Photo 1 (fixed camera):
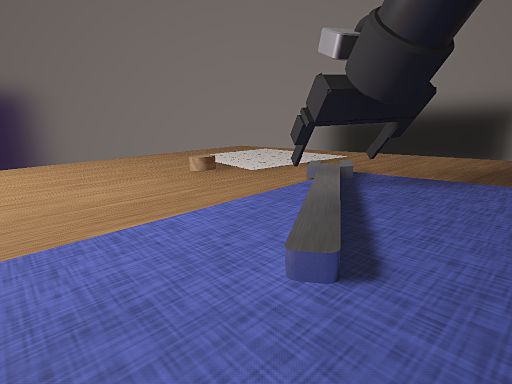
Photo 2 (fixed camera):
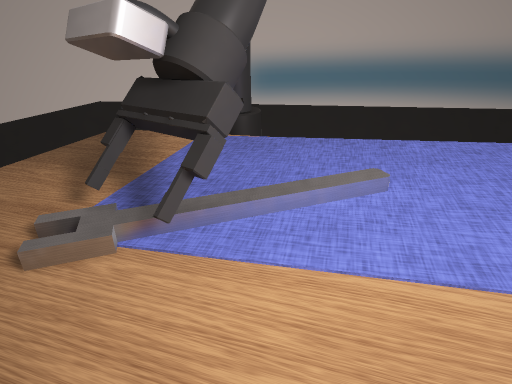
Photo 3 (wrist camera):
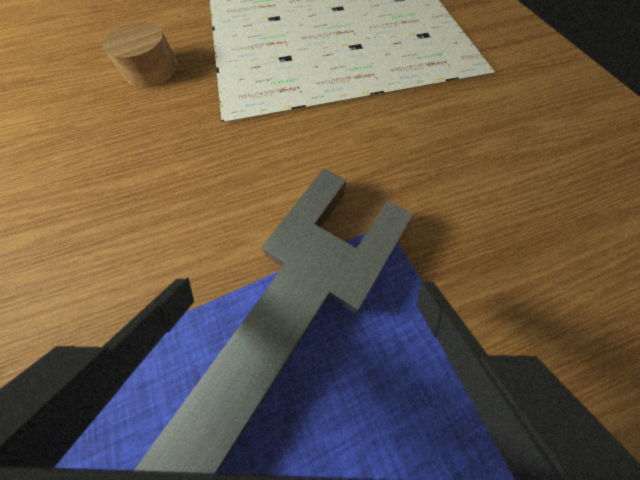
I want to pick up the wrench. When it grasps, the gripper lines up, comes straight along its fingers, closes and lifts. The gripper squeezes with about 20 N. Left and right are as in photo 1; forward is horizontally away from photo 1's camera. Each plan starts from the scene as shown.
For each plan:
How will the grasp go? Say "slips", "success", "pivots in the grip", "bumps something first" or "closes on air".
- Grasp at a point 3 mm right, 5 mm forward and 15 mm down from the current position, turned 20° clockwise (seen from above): pivots in the grip
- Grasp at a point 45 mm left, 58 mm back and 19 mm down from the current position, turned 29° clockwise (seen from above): success
